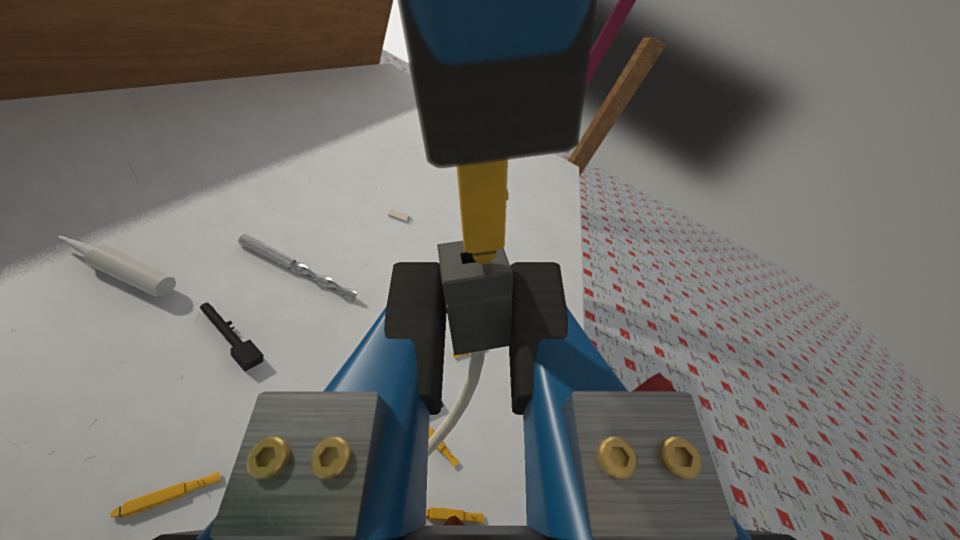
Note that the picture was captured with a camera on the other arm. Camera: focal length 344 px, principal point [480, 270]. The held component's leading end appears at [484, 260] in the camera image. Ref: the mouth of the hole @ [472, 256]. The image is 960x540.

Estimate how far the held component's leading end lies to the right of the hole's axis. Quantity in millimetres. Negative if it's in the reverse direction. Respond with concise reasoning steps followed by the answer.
Tip at [484, 260], hole at [472, 256]
Gap along the axis ≈ 0.8 mm
Pushed straight in, it lands at [484, 264]
Its miss has a component of 11.1 px to the right
Scale that way ≈ 5.3 px/mm
Offset = 11.1 / 5.3 = 2.1 mm
Answer: 2.1
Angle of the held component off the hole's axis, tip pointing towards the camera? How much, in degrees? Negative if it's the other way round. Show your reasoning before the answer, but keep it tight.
If it were straight, the held component would be seen about 49° from end-on
It's seen about 43° from end-on
Its tail end leans 49 - 43 = 6° nearer to the camera, so its tip points further from the camera
Answer: -6
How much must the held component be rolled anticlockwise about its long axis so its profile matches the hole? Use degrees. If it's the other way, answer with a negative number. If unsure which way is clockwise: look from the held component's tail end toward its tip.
1
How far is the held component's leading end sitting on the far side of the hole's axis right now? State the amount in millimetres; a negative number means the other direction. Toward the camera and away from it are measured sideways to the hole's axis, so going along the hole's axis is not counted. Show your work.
Tip at [484, 260], hole at [472, 256]
Gap along the axis ≈ 0.8 mm
Pushed straight in, it lands at [484, 264]
Its miss has a component of 7.9 px nearer to the camera
Scale that way ≈ 3.49 px/mm
Offset = 7.9 / 3.49 = 2.3 mm
Answer: -2.3
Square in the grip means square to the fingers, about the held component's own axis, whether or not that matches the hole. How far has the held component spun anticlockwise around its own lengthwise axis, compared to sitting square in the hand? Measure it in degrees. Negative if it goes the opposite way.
0
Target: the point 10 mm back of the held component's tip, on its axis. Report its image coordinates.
[483, 219]
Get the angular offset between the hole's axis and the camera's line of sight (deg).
49
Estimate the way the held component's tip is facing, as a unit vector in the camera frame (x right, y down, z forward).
[0.03, 0.66, 0.75]
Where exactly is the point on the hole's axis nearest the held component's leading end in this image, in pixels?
[472, 253]
